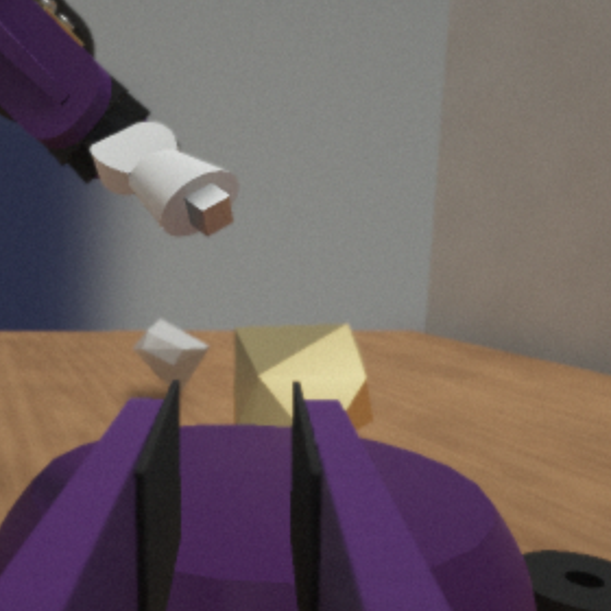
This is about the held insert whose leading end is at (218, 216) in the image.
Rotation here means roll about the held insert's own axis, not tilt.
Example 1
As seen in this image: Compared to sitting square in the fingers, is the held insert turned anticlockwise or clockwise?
Clockwise
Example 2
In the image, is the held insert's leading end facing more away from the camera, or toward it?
Toward
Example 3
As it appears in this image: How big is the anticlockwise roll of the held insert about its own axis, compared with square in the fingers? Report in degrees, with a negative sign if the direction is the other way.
-29
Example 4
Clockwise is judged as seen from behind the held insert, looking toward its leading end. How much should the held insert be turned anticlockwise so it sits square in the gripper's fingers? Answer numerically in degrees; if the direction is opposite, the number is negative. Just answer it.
-29
